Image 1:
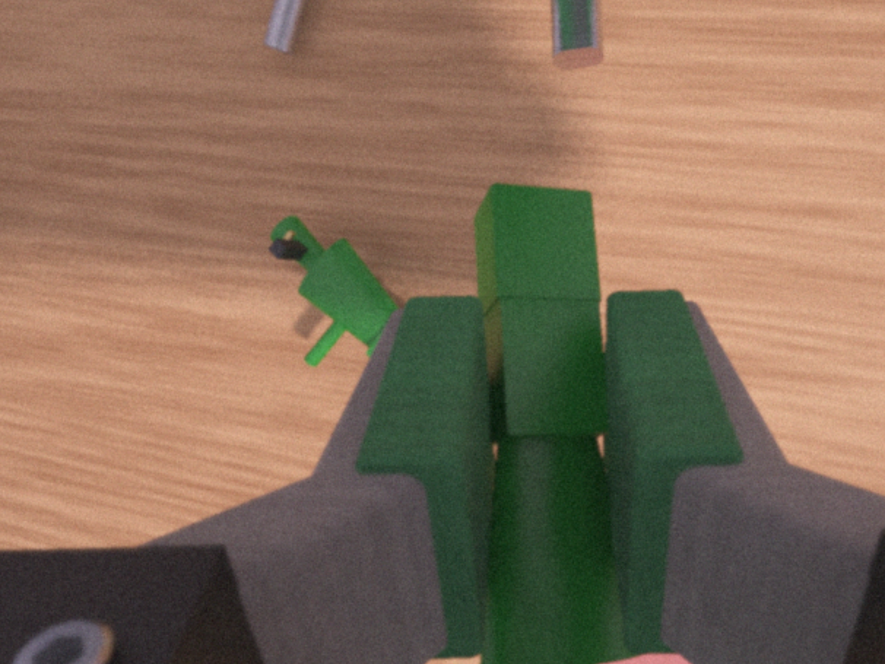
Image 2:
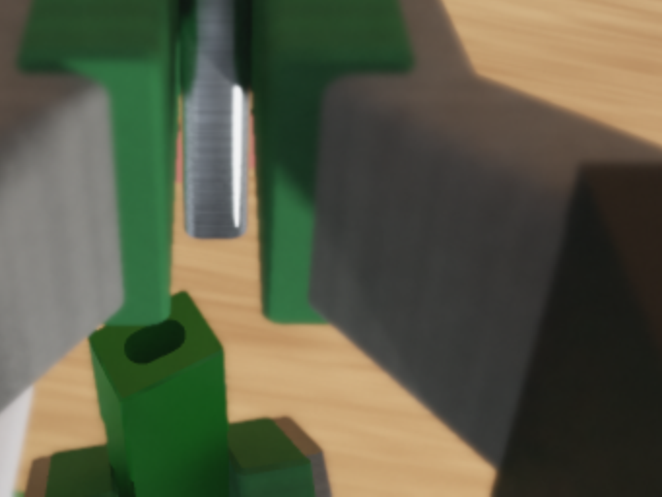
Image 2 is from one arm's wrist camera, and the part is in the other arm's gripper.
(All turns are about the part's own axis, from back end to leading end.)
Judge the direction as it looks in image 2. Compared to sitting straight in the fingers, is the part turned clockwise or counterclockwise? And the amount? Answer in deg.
18° counterclockwise

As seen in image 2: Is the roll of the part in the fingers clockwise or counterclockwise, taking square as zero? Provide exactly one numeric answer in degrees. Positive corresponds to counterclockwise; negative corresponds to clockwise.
+18

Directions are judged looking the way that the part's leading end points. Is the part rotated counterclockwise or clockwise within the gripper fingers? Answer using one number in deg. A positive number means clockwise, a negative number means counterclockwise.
+18

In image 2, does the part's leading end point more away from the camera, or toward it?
toward

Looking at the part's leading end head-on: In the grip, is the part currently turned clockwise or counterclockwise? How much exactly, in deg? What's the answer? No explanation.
18° counterclockwise
